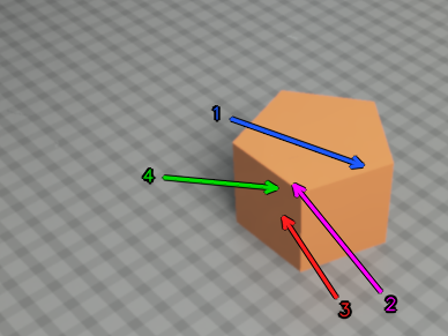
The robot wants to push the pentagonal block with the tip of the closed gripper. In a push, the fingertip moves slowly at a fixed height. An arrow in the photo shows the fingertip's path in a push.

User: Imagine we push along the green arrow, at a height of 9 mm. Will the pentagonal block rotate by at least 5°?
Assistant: No
